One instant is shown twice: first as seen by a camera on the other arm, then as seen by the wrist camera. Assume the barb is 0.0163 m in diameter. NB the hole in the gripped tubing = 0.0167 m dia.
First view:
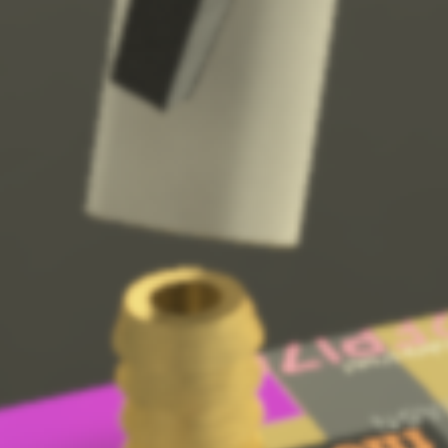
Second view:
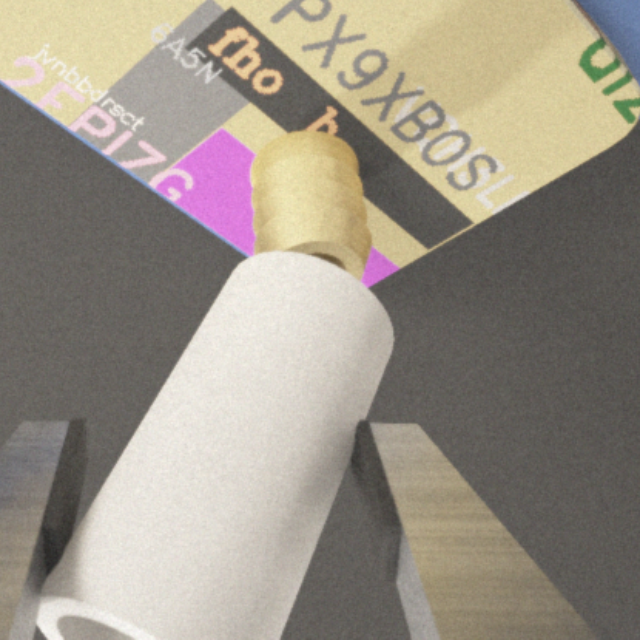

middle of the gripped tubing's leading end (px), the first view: (191, 228)
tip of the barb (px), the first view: (185, 297)
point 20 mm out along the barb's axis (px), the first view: (176, 125)
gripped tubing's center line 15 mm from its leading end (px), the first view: (212, 90)
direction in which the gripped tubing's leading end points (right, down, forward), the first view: [-0.14, 0.95, 0.27]
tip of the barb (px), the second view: (315, 273)
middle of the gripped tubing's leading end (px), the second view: (308, 316)
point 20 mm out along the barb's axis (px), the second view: (330, 400)
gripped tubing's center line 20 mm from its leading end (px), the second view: (246, 440)
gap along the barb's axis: 8 mm
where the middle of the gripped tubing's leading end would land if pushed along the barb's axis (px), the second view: (303, 272)
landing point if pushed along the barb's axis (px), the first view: (194, 291)
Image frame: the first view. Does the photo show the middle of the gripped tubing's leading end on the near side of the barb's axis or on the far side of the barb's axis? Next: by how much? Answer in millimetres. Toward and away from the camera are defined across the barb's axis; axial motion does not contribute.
far side, 1 mm
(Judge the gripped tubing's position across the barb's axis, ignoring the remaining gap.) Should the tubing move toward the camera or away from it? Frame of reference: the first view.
toward
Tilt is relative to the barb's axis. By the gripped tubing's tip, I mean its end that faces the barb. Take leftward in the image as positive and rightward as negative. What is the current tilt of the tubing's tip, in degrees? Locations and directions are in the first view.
11°
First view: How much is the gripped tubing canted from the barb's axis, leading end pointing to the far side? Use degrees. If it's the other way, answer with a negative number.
-22
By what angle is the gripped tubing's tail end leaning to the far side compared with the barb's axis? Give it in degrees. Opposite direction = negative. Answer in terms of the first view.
22
